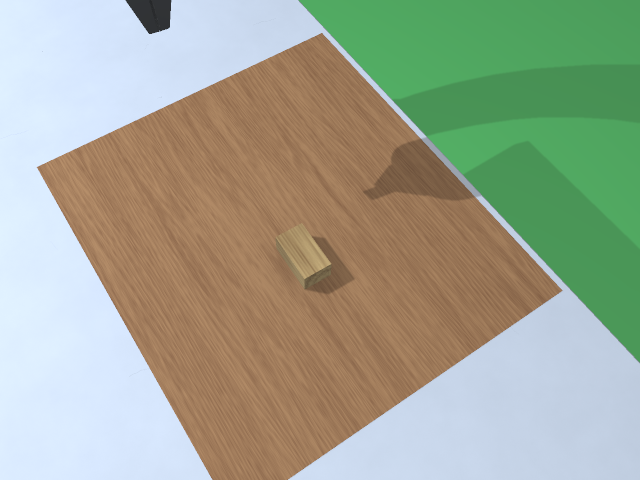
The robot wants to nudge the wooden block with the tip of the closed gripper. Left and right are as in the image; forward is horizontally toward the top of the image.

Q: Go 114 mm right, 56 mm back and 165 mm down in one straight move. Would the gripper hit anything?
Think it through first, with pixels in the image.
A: Path of the gripper's tip: [158, 30] to [302, 202]
Height above the table: 186 mm to 21 mm
Nothing is in the way.
Answer: No
